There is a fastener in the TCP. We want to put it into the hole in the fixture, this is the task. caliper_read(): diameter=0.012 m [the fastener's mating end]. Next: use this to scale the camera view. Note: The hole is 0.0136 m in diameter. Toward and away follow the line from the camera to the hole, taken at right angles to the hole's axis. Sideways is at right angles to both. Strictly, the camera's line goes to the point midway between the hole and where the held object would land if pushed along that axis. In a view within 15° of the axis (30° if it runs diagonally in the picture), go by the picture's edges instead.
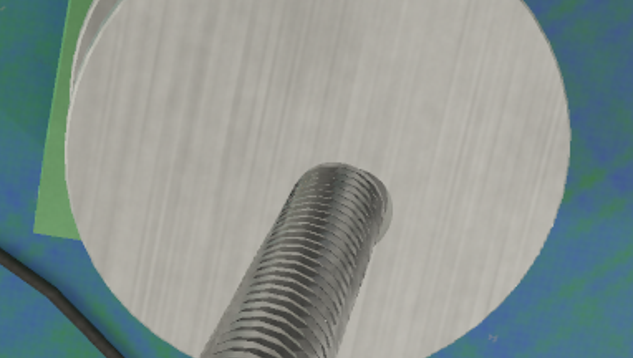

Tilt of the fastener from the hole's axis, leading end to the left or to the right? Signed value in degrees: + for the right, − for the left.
17
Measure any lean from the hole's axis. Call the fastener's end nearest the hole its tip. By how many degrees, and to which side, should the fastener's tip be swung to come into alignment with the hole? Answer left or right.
17 degrees, left
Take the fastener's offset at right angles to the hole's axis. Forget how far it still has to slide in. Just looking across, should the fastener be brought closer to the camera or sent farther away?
farther away
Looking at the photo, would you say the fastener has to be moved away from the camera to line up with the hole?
Yes
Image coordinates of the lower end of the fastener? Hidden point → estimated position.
(338, 204)
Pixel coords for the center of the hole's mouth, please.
(345, 212)
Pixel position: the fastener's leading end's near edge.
(322, 162)
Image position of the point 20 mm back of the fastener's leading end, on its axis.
(308, 271)
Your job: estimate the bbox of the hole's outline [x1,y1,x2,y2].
[297, 167, 392, 256]
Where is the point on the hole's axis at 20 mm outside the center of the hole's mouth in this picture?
(371, 274)
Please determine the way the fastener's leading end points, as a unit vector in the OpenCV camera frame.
[0.32, -0.22, 0.92]
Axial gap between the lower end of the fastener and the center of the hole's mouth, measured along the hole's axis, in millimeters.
21 mm
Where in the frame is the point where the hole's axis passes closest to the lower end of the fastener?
(373, 278)
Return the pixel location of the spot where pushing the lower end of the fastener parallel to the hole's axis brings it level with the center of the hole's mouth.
(312, 145)
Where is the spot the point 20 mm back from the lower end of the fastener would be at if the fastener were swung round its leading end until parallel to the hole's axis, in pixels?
(367, 275)
